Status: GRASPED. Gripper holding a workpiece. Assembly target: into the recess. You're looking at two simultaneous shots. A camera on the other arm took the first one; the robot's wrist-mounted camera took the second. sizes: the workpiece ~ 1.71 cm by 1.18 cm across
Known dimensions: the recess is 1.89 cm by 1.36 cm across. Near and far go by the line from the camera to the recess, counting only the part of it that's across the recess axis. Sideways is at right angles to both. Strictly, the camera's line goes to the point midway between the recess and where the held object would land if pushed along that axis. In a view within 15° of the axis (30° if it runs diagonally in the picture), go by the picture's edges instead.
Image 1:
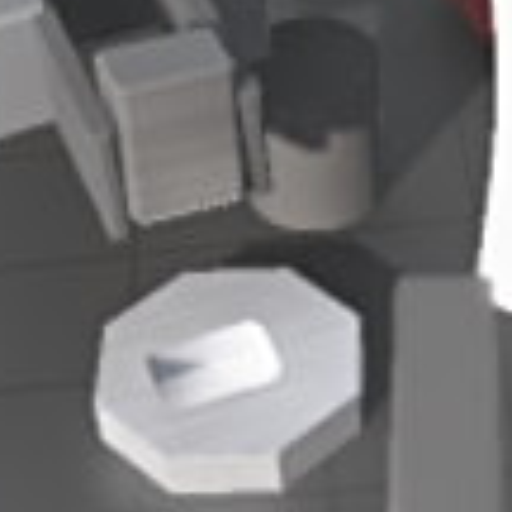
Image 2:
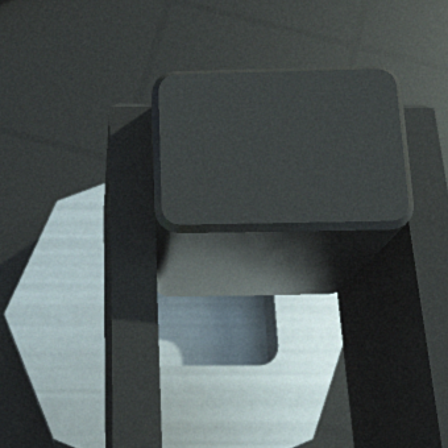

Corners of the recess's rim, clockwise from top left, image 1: [141, 355], [255, 319], [285, 375], [168, 413]
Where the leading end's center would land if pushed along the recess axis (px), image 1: [208, 355]
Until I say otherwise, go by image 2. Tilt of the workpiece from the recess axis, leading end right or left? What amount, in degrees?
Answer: Right, 0.9 degrees
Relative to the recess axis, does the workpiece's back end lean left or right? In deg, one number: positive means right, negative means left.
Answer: -0.9
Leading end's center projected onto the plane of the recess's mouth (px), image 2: [200, 330]
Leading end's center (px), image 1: [180, 190]
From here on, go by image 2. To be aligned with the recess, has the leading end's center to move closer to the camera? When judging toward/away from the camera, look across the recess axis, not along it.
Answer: No
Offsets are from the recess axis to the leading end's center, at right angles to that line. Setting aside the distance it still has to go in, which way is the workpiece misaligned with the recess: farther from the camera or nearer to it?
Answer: Nearer
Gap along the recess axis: 32.2 mm
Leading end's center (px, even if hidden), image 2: [245, 232]
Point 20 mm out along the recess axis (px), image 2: [224, 255]
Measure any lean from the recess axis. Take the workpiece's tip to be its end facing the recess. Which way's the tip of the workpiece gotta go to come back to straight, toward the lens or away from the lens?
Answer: Toward
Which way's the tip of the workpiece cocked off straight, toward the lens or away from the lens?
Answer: Away
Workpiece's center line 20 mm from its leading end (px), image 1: [164, 63]
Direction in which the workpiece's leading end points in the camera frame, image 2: [0.05, 0.27, 0.96]
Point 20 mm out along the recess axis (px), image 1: [196, 266]
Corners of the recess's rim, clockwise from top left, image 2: [123, 260], [271, 260], [280, 365], [125, 365]
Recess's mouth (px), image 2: [200, 311]
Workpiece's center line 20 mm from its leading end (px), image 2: [278, 150]
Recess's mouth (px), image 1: [212, 365]
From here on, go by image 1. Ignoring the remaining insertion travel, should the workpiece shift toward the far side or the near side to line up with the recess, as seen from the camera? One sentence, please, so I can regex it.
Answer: It should shift toward the near side.
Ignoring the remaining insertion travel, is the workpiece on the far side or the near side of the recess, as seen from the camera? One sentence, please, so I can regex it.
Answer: It is on the far side.
